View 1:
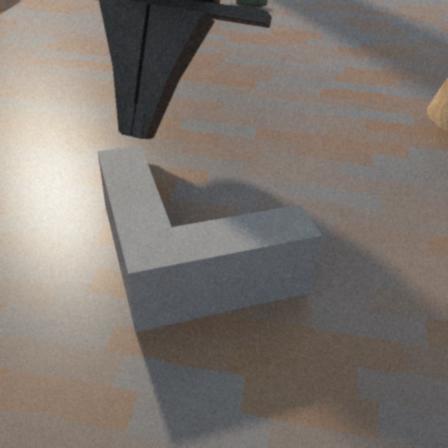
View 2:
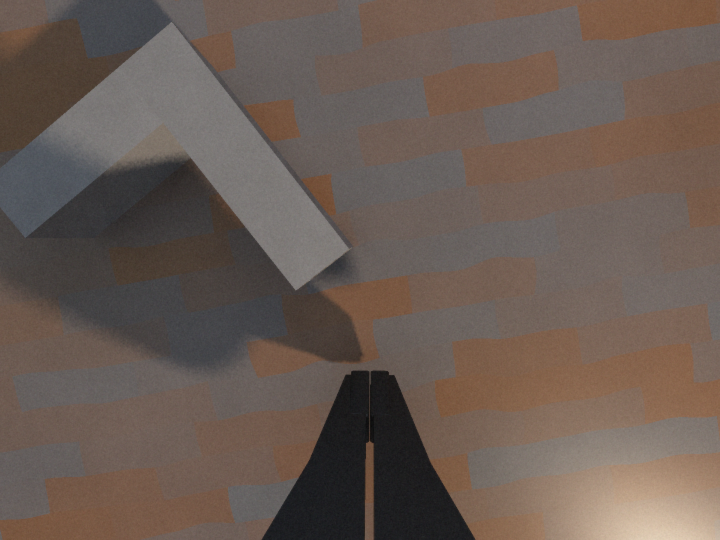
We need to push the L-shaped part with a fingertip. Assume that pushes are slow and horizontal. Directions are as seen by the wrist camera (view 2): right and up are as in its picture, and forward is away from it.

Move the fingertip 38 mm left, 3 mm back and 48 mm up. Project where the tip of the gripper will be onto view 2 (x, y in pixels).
[255, 239]

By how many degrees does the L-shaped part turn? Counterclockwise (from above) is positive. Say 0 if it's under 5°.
0

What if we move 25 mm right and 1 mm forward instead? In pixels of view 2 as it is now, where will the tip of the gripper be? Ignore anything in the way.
[443, 383]

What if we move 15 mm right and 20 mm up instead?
[414, 326]
